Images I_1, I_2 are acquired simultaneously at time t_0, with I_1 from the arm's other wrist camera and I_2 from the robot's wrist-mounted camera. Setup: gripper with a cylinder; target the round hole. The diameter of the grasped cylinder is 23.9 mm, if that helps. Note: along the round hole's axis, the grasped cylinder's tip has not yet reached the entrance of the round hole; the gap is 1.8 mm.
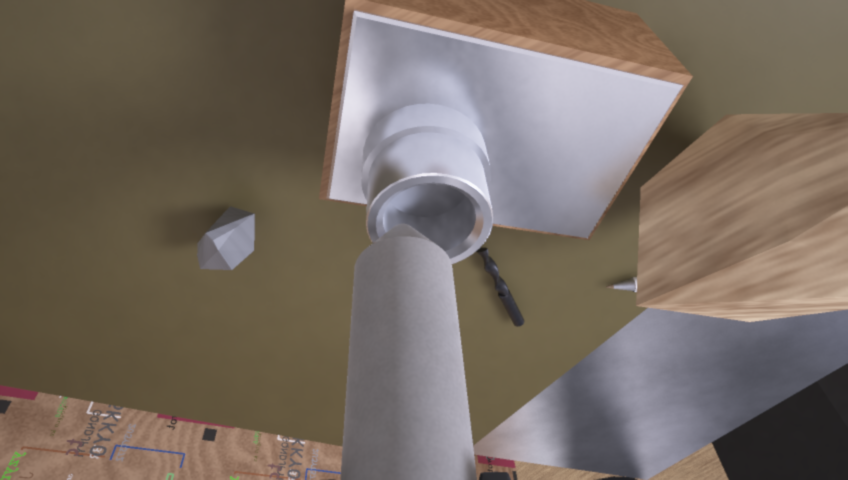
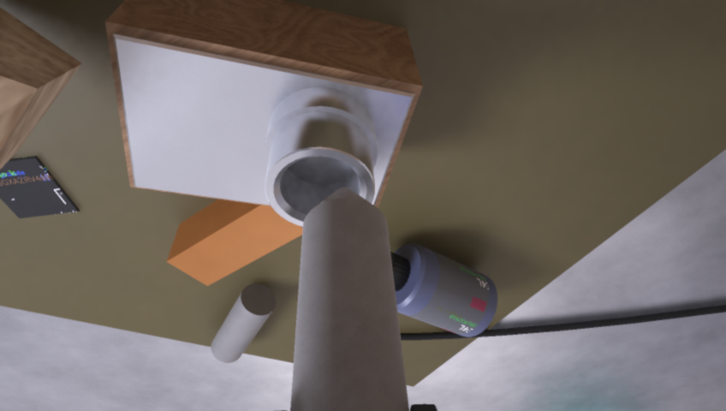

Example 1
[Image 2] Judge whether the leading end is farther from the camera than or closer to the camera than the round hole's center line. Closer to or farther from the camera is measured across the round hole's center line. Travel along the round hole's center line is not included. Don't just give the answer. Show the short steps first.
Image 2: leading end at (344, 194), round hole at (320, 192)
Image 1: leading end at (402, 231), round hole at (429, 225)
Let g be the gap along the axis, d the offset away from image 2's camera, and s the offset to the right in image 2
s ≈ 7.3 mm
In image 2 it looks 0.4 mm out along the axis: 0.67 g + 0.74 d - 0.03 s = 0.4
In image 1 it looks 1.1 mm out along the axis: 0.67 g - 0.73 d - 0.09 s = 1.1
Solving: g = 1.8 mm, d = -0.8 mm
So: Closer
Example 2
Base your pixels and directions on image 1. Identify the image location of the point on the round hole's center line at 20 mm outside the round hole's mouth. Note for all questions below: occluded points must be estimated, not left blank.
(434, 281)
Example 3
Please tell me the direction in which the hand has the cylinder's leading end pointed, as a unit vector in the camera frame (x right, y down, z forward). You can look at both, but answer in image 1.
[-0.05, -0.69, 0.72]
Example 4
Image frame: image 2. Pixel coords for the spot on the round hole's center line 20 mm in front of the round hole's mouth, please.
(318, 240)
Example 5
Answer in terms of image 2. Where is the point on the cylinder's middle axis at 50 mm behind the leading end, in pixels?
(348, 344)
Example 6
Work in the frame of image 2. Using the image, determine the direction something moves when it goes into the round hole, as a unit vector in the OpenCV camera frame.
[-0.05, -0.69, 0.72]
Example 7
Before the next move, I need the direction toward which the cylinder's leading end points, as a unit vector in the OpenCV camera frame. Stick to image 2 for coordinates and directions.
[-0.05, -0.69, 0.72]
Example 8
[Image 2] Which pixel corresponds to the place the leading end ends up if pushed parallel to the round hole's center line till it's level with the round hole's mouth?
(344, 190)
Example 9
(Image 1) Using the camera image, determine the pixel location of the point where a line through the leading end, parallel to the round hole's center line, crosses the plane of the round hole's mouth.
(402, 227)
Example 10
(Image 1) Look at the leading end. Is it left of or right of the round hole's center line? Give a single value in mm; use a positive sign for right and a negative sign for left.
-7.4
